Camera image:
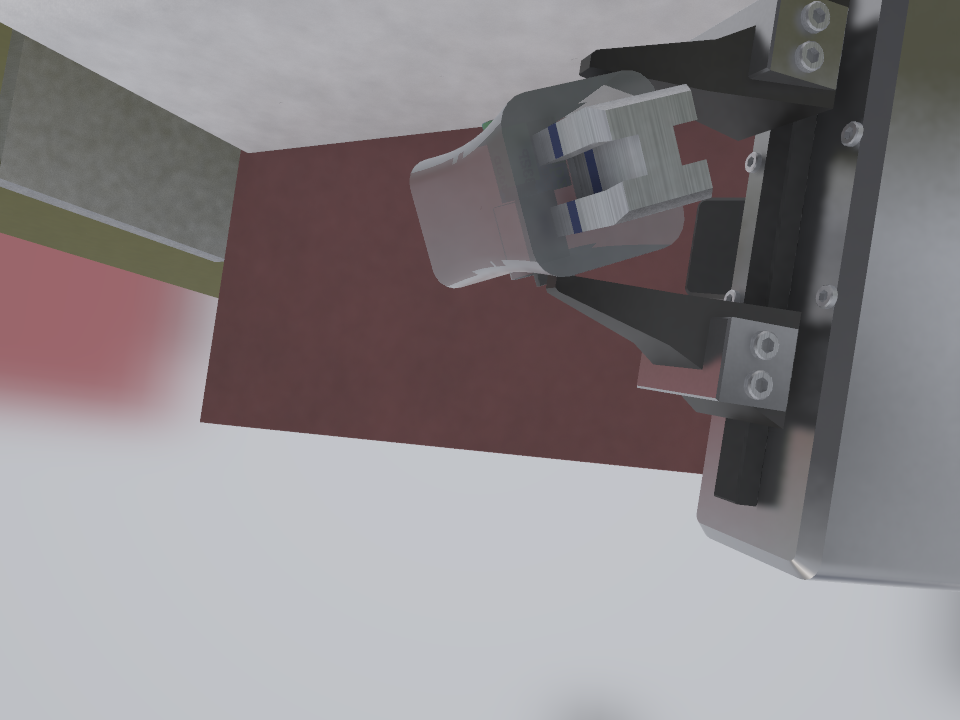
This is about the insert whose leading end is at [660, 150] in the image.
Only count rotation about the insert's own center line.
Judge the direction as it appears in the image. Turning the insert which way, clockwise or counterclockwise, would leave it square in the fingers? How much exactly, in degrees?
Clockwise, 25°

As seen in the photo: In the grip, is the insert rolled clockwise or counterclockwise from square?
Counterclockwise
